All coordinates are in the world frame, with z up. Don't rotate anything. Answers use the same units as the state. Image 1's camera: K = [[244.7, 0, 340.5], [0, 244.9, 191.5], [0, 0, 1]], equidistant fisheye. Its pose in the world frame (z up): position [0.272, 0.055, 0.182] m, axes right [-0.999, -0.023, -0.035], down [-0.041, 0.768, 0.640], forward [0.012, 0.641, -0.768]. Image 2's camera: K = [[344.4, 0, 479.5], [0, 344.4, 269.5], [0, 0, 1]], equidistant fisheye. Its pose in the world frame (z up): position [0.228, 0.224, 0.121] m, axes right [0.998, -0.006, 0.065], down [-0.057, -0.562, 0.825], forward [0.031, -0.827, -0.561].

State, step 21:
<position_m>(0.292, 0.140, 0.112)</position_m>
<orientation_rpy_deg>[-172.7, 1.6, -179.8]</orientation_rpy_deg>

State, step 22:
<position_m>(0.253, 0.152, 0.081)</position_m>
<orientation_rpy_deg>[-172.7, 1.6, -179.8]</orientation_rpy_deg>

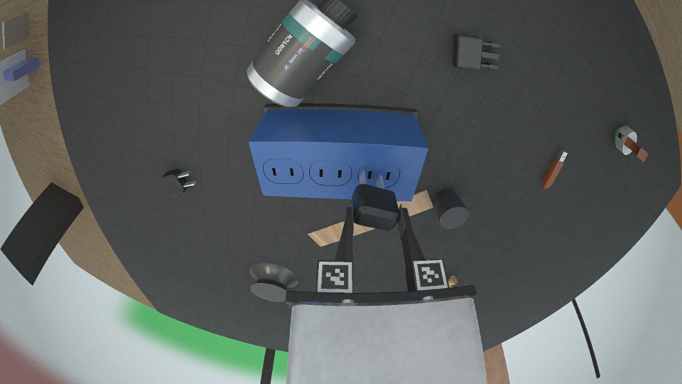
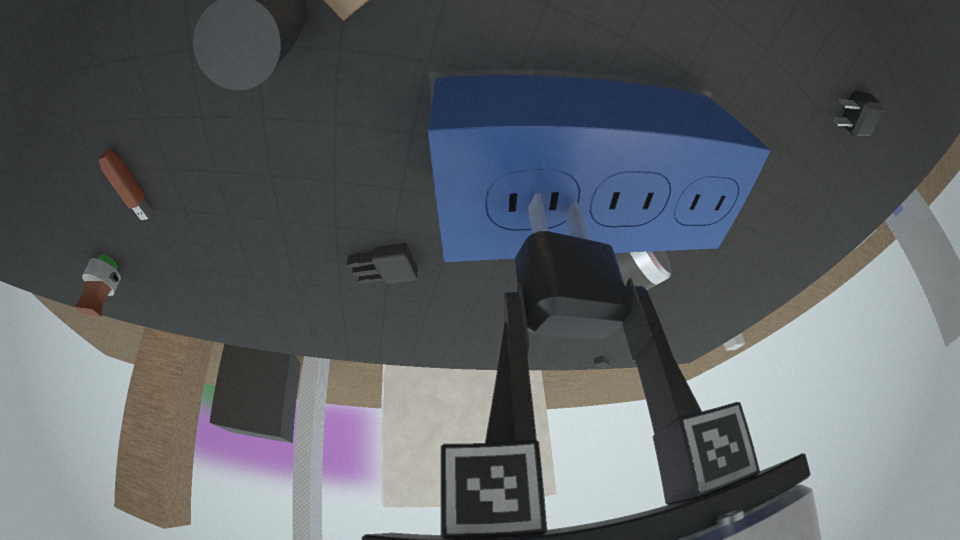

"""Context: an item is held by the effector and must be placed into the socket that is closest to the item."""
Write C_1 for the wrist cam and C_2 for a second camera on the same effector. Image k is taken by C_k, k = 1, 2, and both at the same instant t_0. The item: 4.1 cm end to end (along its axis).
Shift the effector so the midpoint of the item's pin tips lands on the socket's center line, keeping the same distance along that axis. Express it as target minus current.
(-0.006, 0.000, 0.000)
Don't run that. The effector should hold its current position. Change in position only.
(0.000, 0.000, 0.000)
